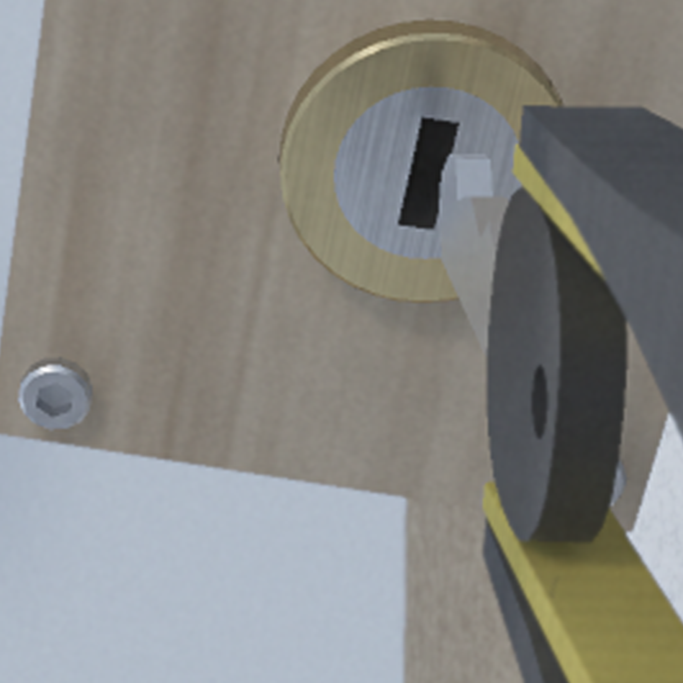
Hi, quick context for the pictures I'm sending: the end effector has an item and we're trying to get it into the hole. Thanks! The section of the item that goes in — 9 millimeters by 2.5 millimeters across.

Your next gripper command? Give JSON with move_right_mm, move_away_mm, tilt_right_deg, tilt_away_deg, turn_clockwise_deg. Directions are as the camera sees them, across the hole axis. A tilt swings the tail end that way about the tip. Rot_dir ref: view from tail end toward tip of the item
{"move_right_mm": -1.8, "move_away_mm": 2.3, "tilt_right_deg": -4, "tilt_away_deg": 6, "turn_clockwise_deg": 7}
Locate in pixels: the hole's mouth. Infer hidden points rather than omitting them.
(428, 174)
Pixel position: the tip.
(456, 191)
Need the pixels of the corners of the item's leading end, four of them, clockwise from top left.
(441, 173), (475, 174), (472, 209), (439, 208)
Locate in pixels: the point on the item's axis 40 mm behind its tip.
(571, 402)
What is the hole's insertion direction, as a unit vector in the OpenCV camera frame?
[0.09, -0.40, 0.91]
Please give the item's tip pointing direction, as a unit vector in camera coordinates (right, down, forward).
[0.05, -0.29, 0.96]
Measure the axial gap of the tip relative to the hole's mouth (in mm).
10 mm
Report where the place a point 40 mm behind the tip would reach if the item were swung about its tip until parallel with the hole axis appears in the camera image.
(536, 481)
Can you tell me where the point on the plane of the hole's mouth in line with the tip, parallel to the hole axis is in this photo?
(443, 142)
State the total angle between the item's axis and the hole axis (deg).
7°
